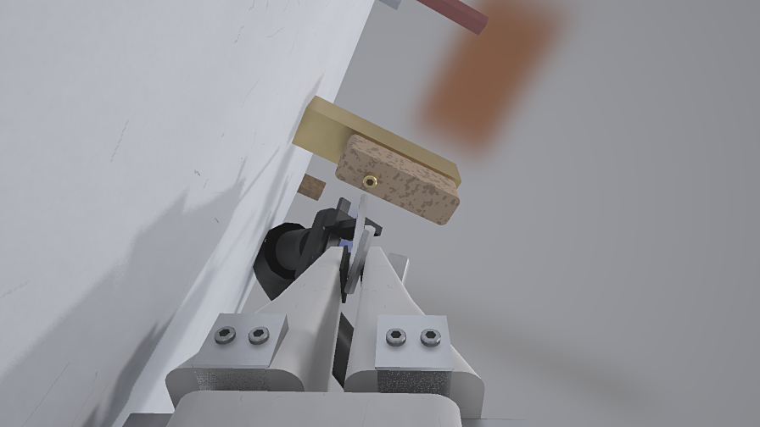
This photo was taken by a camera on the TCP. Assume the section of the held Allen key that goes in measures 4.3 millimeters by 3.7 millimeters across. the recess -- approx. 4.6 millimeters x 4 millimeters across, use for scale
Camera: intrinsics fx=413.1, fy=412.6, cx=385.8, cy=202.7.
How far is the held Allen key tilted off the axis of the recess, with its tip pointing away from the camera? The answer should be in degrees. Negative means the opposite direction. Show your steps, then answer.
Tip at [364, 197]
50 mm back along its center line: [356, 249]
If it were straight, that would be at [355, 249]
The difference has a component of 0.6 px toward the camera
At about 1.96 px/mm, that's 0.6 / 1.96 = 0.3 mm
Its back end leans asin(0.3 / 50) = 0° that way
Answer: 0
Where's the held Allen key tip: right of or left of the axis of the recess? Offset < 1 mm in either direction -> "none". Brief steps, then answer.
Tip at [364, 197], recess at [369, 182]
Gap along the axis ≈ 20.3 mm
Pushed straight in, it lands at [366, 181]
Its miss has a component of 3.0 px left
Scale that way ≈ 1.74 px/mm
Offset = 3.0 / 1.74 = 1.7 mm
Answer: left
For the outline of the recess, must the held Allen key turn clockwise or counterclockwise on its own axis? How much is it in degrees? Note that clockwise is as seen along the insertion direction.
Hard to tell from this view: probably between 16° clockwise and 19° counterclockwise. I'd look again from closer, or from another side.
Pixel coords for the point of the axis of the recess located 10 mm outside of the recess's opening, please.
[368, 189]
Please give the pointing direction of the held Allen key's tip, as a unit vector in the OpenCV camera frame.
[0.02, -0.46, 0.89]
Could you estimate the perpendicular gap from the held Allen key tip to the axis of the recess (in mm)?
1.8 mm
